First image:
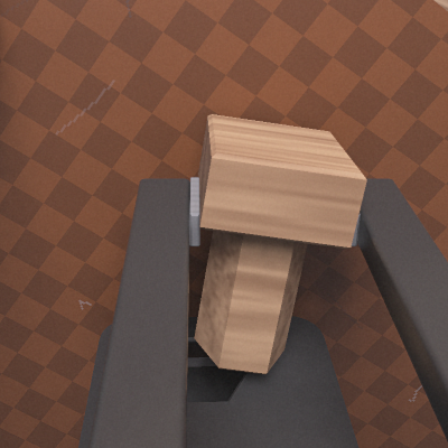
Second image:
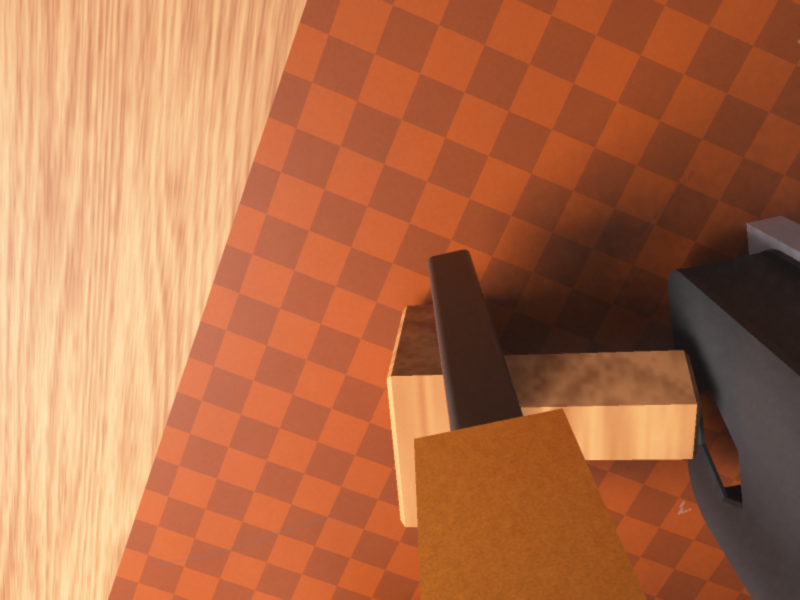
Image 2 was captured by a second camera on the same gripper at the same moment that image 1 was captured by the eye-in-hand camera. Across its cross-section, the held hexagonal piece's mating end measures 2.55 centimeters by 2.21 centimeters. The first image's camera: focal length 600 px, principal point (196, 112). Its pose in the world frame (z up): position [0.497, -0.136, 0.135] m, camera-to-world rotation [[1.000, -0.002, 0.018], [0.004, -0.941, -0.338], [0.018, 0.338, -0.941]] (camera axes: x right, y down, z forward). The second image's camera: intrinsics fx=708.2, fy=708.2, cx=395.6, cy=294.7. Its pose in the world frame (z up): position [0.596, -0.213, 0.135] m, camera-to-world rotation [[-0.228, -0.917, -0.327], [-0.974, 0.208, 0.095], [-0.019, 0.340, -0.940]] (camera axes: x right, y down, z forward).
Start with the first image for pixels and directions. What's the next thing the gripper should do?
Tilt the held hexagonal piece's tail end 8° left and 6° toward the camera, pivoting on its leading end. Shift the held hexagonal piece 10.4 mm left and 3.0 mm toward the camera. Then push it straight in.

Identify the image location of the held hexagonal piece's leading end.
(238, 347)

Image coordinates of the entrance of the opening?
(200, 367)

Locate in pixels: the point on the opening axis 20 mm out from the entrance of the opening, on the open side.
(201, 307)

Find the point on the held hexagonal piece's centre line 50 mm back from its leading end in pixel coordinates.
(271, 181)

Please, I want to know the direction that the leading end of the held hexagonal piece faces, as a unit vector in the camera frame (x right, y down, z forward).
[-0.15, 0.96, 0.25]

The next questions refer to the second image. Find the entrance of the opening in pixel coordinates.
(715, 447)

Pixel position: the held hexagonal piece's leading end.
(685, 403)

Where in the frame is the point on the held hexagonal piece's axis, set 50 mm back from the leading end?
(451, 408)

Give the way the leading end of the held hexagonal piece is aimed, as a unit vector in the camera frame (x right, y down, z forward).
[0.99, -0.04, -0.13]

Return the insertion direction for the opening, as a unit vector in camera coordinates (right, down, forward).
[0.97, -0.21, -0.10]

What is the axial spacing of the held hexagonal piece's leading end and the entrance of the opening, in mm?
4.5 mm

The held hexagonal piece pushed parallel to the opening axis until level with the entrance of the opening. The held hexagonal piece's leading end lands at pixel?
(707, 399)

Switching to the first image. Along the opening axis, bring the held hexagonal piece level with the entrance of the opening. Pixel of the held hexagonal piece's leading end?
(238, 360)
